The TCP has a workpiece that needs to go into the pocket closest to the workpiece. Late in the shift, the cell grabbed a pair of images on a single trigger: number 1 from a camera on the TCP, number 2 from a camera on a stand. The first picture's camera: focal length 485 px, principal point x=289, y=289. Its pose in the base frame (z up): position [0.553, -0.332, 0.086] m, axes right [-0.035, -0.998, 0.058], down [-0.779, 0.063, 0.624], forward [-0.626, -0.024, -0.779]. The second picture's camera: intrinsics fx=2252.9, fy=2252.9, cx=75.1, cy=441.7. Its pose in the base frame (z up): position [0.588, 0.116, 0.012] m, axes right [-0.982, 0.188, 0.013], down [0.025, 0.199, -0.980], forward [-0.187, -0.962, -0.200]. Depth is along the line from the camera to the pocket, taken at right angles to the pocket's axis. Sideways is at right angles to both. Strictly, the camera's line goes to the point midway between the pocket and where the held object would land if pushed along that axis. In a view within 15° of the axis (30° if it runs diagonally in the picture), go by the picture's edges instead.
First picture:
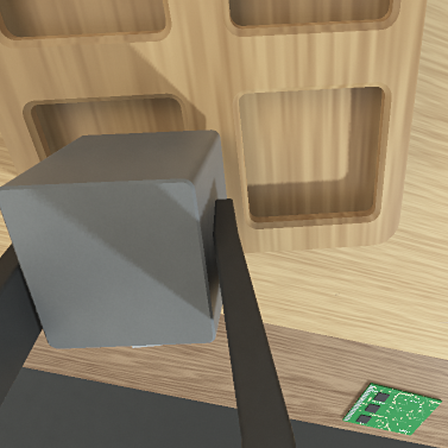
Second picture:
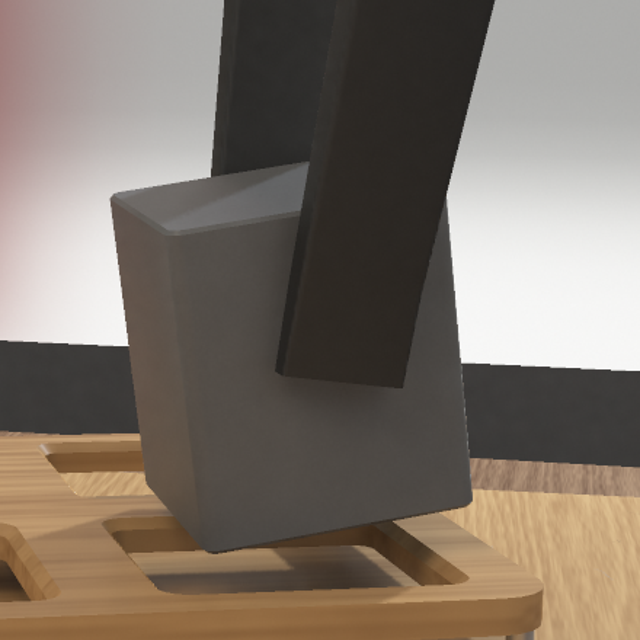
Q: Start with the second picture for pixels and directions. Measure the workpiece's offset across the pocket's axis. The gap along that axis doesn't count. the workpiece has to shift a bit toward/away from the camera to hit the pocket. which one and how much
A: toward, 16.2 mm
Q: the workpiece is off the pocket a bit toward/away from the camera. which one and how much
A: away, 16.2 mm
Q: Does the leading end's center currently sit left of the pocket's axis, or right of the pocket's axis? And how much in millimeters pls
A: 4.4 mm right
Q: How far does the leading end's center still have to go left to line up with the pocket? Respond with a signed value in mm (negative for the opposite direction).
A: 4.4
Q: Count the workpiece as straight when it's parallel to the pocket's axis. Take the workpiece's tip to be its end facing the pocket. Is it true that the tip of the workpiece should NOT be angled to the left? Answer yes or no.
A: no
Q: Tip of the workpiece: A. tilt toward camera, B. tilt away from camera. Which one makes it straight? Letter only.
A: A
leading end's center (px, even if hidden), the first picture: x=160, y=200
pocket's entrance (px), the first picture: x=121, y=173
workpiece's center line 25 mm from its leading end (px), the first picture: x=144, y=225
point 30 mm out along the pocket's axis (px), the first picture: x=102, y=212
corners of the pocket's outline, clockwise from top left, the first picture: x=25, y=107, x=178, y=98, x=201, y=228, x=73, y=236
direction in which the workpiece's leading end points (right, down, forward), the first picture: [-0.01, -0.50, 0.87]
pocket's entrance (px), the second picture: x=277, y=549
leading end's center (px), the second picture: x=302, y=494
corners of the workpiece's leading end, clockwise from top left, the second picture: x=148, y=484, x=384, y=441, x=472, y=506, x=209, y=555
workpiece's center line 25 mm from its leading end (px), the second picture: x=289, y=368
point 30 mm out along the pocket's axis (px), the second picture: x=282, y=390
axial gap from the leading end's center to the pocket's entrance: 6.9 mm
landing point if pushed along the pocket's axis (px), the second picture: x=301, y=529
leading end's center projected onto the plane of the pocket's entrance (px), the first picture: x=163, y=192
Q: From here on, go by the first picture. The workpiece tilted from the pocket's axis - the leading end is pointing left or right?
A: right
